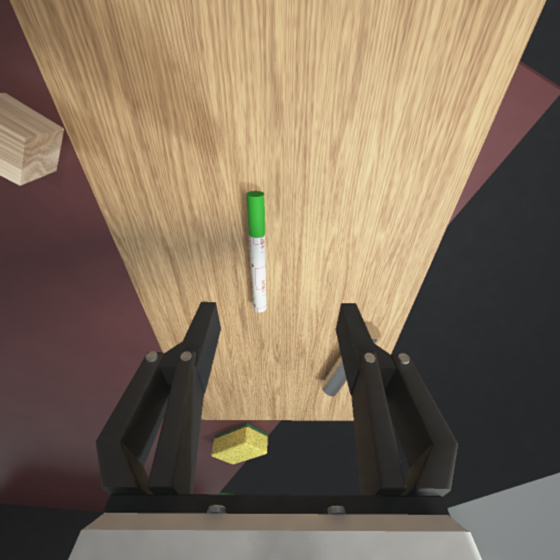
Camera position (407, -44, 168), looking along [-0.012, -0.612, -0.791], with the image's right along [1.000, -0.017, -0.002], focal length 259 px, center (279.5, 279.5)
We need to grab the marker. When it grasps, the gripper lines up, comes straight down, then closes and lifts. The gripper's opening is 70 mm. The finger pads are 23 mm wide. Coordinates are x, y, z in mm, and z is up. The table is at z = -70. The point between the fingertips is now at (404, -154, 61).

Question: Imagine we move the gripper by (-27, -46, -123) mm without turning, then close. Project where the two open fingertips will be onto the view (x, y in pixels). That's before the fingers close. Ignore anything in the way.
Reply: (222, 263) and (287, 264)

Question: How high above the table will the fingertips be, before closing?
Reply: 8 mm

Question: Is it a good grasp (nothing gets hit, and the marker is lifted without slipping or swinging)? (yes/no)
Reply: yes
